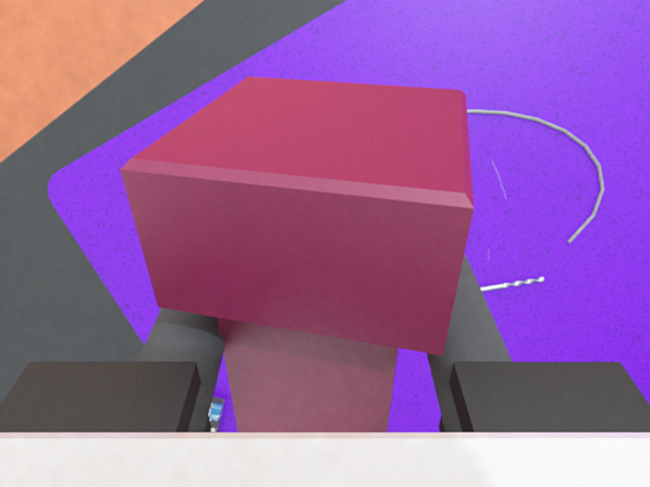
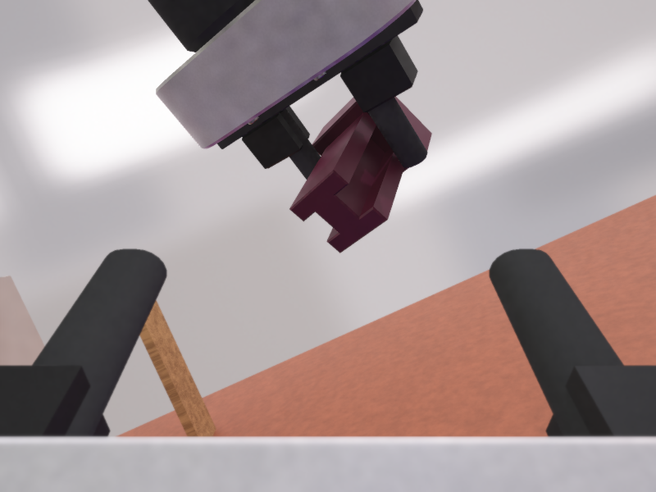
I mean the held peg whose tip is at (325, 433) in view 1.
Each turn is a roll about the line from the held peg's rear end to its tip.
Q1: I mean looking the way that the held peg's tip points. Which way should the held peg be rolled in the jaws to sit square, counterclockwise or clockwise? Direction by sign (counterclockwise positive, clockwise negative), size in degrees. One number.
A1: +13.2
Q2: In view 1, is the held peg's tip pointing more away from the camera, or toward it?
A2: Away
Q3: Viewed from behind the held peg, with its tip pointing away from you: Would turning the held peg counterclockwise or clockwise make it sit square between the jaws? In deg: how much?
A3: 13.2° counterclockwise
